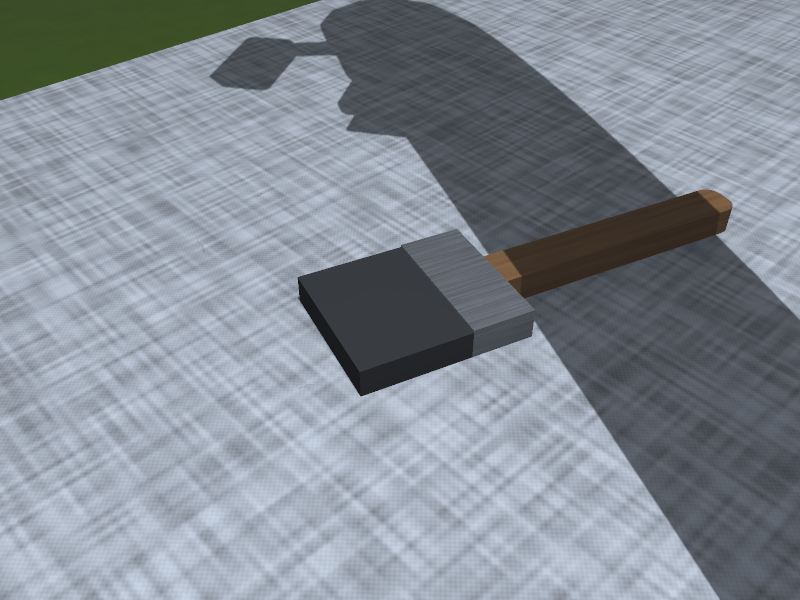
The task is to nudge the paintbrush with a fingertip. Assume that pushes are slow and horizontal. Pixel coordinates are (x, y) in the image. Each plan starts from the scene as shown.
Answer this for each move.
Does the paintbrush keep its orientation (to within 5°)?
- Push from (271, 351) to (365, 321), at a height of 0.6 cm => Yes
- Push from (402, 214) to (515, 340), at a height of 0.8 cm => No
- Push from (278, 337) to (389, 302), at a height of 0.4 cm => Yes
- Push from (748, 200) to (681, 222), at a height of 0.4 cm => Yes
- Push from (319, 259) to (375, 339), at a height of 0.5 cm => No
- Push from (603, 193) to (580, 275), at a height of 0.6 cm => No
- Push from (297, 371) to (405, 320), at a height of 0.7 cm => Yes
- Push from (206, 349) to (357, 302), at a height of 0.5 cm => Yes
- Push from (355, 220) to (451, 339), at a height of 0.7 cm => No
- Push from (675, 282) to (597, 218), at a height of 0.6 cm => No
